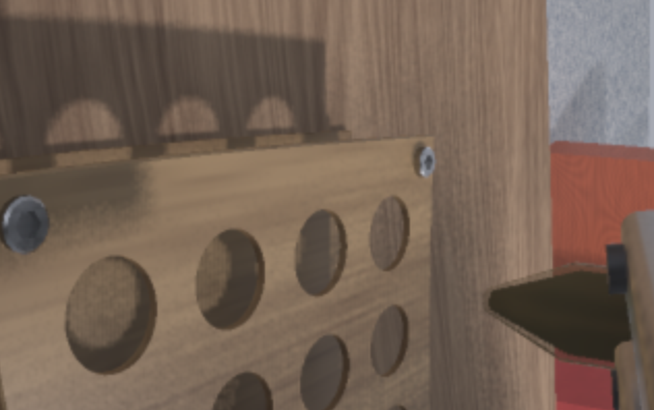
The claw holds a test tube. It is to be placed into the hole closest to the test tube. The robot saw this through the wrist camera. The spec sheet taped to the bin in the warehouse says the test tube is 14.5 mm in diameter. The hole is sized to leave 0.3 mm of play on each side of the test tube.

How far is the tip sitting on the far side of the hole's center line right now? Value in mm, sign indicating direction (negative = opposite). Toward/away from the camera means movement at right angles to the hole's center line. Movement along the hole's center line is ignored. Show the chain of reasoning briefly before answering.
Tip at [487, 299], hole at [322, 253]
Gap along the axis ≈ 32.1 mm
Pushed straight in, it lands at [316, 272]
Its miss has a component of 2.3 px towards the camera
Scale that way ≈ 3.46 px/mm
Offset = 2.3 / 3.46 = 0.7 mm
Final answer: -0.7
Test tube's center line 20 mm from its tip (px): [616, 318]
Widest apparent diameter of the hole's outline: 88 px
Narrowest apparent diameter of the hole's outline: 51 px
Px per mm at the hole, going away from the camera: 3.4
